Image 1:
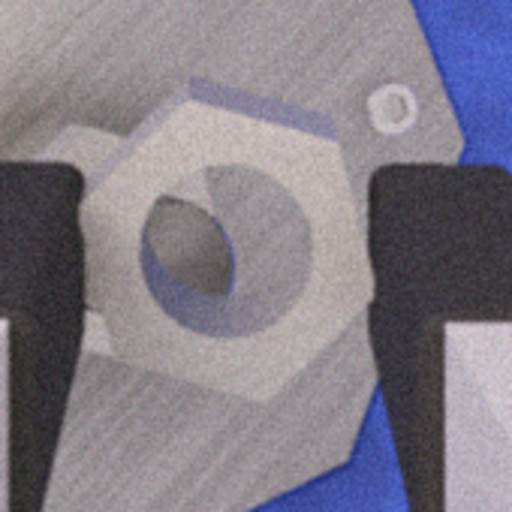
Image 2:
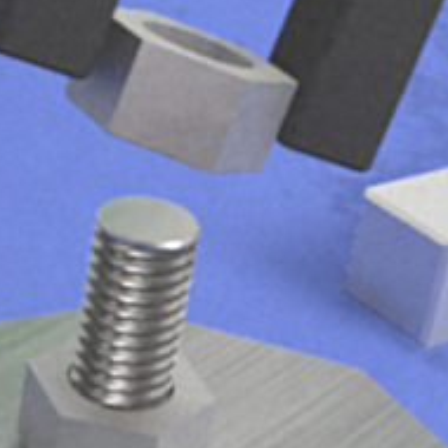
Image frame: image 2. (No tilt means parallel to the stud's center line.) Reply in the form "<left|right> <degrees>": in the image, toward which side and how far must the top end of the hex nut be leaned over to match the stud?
left 11.9
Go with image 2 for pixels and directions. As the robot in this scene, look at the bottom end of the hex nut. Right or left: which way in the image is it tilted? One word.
left
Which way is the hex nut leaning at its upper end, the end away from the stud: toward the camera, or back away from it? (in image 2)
Back away from it
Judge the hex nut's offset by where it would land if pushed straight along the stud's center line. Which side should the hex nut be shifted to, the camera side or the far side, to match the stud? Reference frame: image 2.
The far side, 4.7 mm.
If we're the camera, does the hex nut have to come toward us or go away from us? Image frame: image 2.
away from us
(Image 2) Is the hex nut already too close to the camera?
Yes
